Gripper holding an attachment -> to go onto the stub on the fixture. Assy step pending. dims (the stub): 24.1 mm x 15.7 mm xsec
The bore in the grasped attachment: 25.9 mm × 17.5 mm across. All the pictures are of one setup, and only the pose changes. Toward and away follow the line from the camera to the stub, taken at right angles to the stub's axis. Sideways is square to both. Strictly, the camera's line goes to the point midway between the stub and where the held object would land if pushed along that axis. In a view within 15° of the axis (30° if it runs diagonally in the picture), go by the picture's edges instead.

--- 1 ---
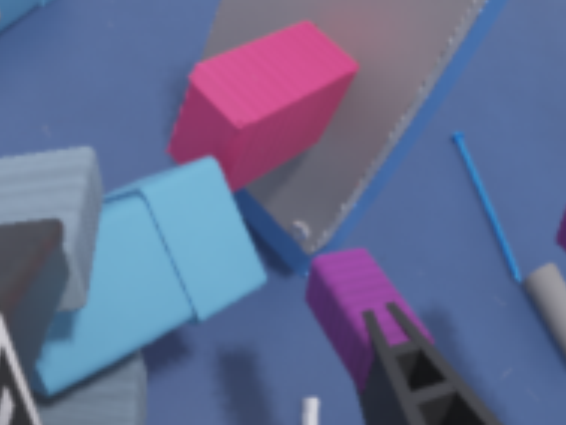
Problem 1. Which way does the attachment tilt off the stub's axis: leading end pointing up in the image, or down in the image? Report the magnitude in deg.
2 degrees down
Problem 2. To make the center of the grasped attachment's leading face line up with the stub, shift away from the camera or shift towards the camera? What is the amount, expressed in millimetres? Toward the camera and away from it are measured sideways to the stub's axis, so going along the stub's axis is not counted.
12.1 mm towards
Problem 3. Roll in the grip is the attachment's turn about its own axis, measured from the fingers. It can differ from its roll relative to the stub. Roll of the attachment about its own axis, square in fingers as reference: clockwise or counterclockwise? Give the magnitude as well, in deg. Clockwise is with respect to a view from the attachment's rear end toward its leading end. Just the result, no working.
26 degrees counterclockwise
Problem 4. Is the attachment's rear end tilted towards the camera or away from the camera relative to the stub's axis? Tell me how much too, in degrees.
3 degrees away

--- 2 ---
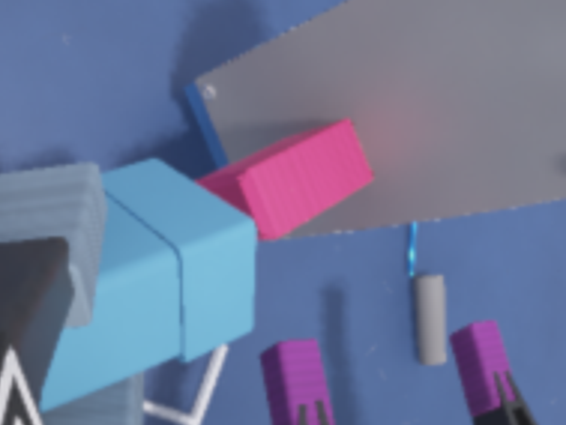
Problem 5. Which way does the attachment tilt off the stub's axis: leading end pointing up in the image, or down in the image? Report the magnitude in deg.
6 degrees down
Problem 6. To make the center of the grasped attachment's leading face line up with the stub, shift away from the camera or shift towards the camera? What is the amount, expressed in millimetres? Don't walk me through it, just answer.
7.6 mm away
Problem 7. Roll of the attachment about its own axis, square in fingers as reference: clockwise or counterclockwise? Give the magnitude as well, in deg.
5 degrees clockwise

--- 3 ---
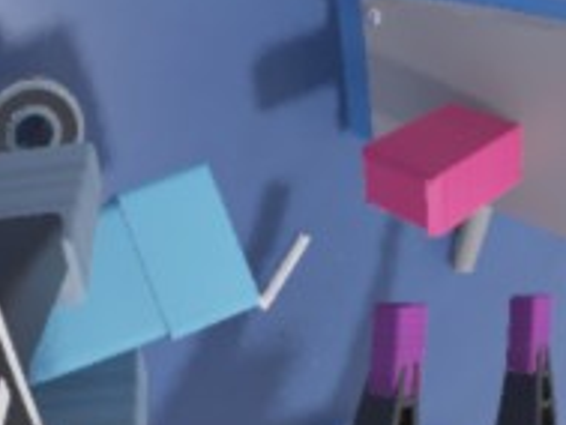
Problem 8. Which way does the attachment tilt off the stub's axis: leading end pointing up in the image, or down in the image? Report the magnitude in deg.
4 degrees down
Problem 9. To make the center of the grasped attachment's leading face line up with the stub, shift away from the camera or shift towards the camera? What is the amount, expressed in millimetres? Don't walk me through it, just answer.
7.7 mm away
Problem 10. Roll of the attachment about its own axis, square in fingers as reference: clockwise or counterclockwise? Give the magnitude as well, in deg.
31 degrees counterclockwise
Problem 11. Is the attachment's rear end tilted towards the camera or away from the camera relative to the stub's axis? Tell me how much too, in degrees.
9 degrees away

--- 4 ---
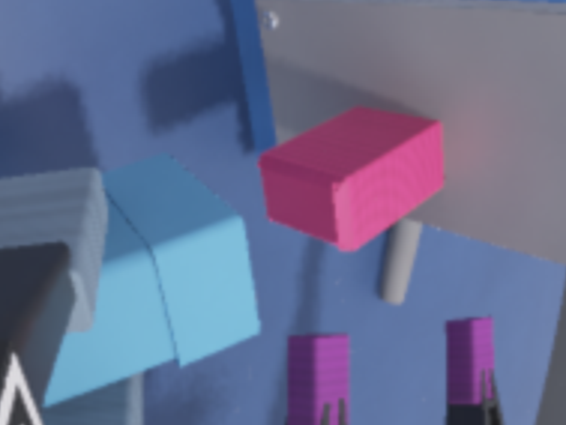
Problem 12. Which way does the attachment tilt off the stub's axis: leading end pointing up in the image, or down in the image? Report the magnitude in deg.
7 degrees down
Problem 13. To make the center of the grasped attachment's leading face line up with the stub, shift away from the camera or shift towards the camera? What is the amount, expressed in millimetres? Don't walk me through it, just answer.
4.2 mm towards
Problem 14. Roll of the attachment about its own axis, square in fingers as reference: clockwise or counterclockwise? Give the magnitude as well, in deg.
0 degrees
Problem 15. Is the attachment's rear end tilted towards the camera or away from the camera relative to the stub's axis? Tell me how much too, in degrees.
12 degrees away

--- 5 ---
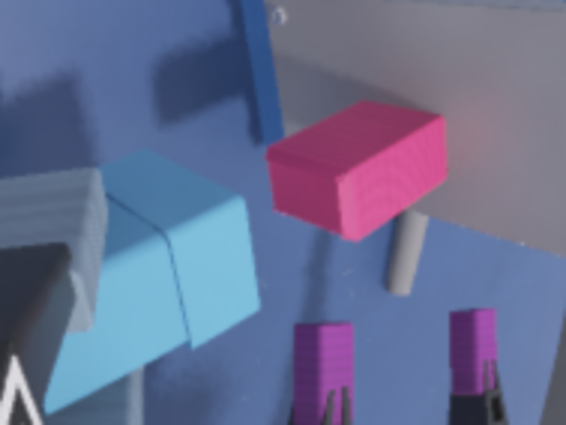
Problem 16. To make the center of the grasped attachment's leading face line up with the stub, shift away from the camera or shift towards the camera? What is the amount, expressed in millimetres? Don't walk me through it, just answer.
6.5 mm towards
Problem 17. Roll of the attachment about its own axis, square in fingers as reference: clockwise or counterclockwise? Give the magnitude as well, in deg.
0 degrees
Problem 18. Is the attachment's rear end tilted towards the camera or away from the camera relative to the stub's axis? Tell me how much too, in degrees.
2 degrees away

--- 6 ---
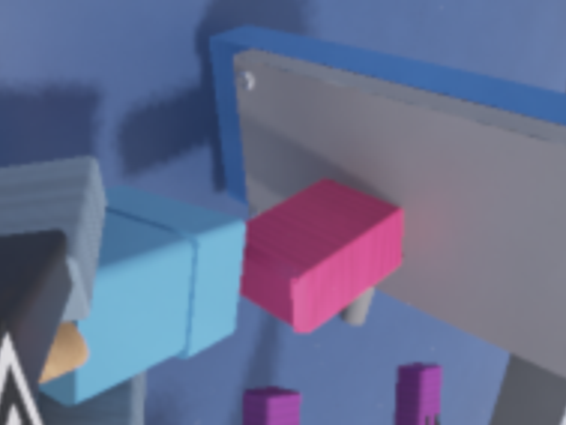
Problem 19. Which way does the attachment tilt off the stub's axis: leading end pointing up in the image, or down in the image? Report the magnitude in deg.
4 degrees down
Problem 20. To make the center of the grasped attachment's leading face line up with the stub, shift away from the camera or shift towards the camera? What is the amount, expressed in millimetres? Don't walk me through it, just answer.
6.9 mm towards
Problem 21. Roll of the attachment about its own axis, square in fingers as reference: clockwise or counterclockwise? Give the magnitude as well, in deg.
3 degrees clockwise
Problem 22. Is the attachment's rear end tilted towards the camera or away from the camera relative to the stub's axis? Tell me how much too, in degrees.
24 degrees towards

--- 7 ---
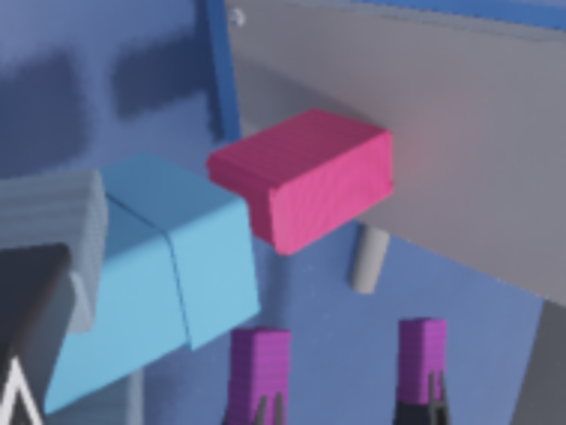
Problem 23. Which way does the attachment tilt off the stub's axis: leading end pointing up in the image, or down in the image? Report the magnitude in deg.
0 degrees
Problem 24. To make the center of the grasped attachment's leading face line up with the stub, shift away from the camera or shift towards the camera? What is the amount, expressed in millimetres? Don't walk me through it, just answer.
0.1 mm away
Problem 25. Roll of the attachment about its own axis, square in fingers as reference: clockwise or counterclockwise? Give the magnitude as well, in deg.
0 degrees
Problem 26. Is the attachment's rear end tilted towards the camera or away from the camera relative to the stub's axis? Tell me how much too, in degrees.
0 degrees

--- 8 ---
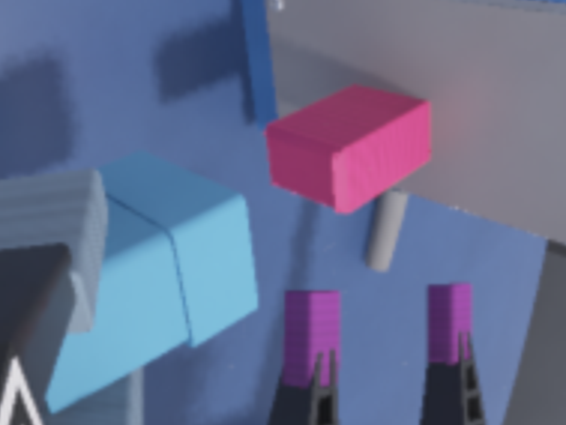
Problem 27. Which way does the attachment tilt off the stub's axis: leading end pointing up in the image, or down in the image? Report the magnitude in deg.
0 degrees
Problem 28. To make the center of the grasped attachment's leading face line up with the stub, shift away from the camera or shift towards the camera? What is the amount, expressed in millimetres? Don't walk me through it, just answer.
0.0 mm
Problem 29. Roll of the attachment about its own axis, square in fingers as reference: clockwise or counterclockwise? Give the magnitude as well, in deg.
0 degrees
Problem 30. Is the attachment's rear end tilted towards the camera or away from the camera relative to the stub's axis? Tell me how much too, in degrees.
0 degrees
